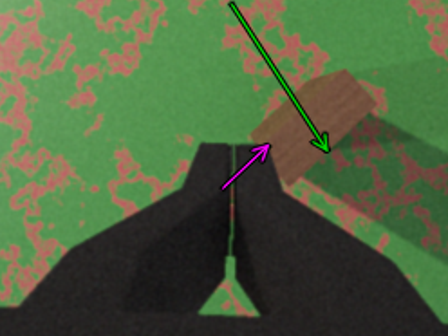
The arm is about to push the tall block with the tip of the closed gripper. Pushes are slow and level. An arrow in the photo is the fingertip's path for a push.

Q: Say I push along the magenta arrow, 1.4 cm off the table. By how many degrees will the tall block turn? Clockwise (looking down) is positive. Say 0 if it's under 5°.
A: 0
